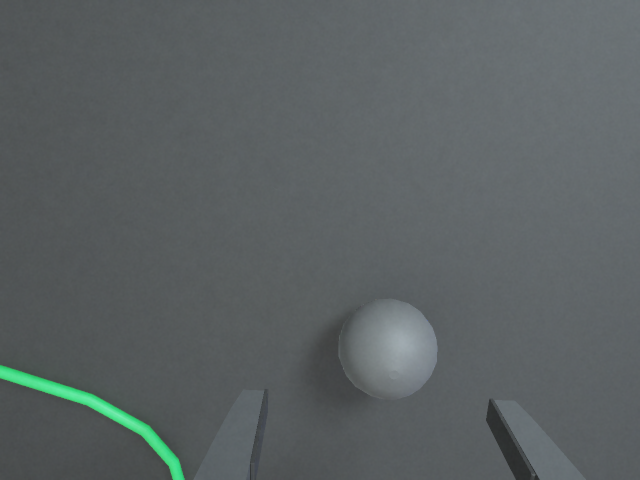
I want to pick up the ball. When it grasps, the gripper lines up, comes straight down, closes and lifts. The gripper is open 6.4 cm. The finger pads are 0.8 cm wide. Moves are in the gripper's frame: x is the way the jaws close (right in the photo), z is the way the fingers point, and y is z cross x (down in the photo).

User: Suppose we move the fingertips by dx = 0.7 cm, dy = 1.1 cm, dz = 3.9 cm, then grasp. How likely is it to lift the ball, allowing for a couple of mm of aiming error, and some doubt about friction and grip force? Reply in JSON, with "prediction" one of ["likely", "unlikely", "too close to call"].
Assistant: {"prediction": "unlikely"}

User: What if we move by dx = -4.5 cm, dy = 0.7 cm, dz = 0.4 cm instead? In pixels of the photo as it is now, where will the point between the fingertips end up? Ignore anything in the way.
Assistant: (225, 410)

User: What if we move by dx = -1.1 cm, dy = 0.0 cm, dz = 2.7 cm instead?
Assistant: (337, 355)

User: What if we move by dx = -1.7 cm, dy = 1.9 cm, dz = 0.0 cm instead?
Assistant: (318, 455)

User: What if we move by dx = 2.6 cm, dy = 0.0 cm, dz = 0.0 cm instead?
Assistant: (467, 408)

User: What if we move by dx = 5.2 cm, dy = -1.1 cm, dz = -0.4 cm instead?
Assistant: (571, 389)
